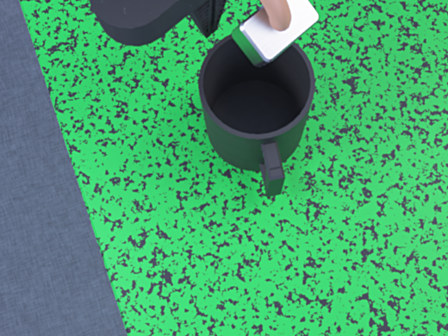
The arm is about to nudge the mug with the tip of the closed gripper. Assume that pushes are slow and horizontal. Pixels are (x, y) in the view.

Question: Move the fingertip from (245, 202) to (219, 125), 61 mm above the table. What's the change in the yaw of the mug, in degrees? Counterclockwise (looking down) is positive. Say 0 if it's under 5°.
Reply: -29
